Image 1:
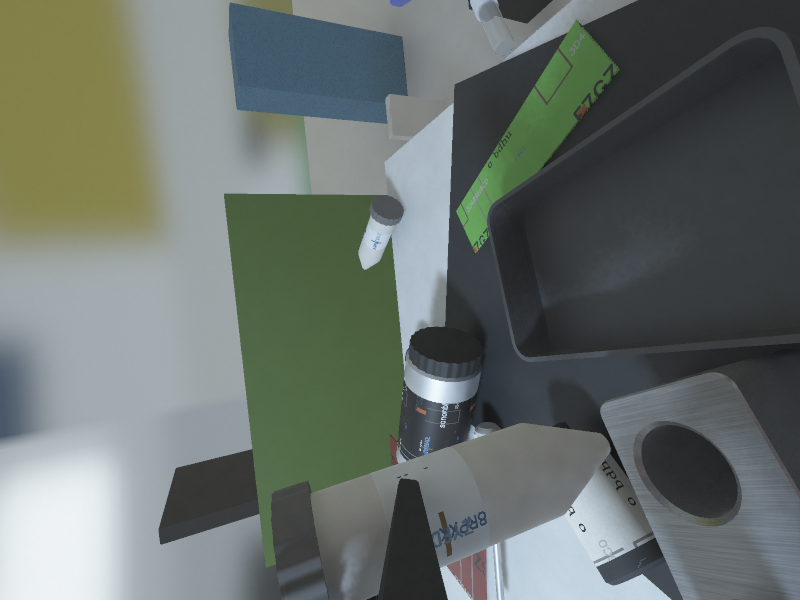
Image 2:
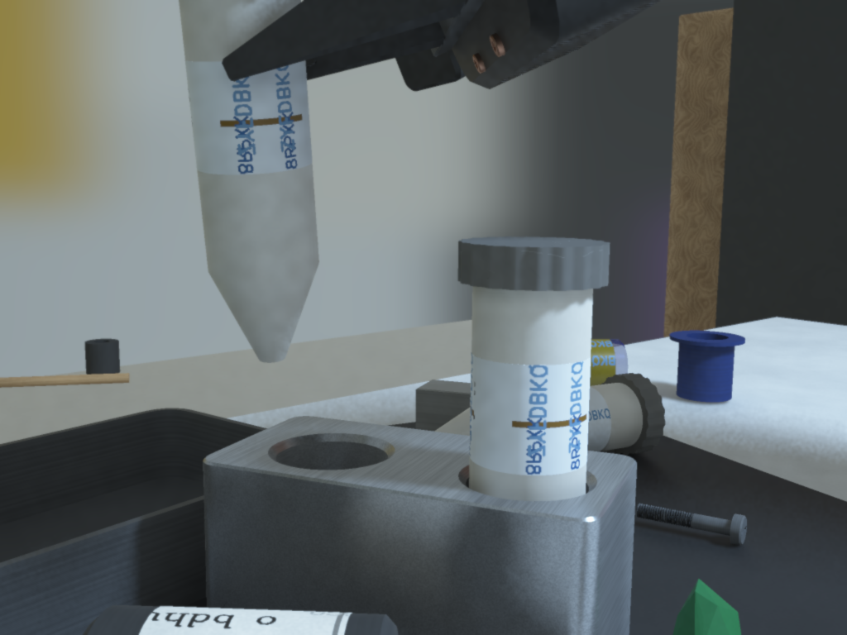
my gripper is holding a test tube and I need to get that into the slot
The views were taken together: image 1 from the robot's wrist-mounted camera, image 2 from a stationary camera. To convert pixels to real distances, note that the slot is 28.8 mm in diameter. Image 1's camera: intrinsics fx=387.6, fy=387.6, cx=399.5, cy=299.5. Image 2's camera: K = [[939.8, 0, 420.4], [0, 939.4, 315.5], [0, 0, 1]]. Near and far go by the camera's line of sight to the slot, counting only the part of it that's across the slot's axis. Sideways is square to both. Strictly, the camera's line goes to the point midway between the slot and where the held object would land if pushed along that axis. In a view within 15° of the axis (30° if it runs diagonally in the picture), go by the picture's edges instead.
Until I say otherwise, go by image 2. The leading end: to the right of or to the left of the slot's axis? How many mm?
15 mm left
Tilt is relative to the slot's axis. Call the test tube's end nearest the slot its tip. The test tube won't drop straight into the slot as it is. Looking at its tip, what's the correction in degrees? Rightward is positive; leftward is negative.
-4°
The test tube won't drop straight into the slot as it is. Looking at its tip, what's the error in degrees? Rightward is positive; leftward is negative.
+4°
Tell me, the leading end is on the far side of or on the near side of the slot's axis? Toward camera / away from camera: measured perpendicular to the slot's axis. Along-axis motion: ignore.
far side
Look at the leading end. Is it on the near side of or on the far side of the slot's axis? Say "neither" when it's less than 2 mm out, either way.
far side
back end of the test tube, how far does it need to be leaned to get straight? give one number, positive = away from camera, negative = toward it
+9°
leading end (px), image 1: [601, 443]
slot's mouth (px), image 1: [681, 471]
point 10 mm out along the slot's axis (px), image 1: [662, 480]
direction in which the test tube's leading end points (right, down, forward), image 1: [0.94, -0.20, 0.27]
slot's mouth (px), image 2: [331, 450]
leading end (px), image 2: [272, 357]
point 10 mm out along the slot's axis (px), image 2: [331, 412]
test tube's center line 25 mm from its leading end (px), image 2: [263, 263]
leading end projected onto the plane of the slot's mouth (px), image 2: [273, 446]
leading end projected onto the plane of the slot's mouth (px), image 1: [648, 426]
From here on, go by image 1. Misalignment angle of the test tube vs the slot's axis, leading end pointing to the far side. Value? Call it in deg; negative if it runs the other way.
-10
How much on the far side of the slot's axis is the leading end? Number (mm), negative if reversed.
0
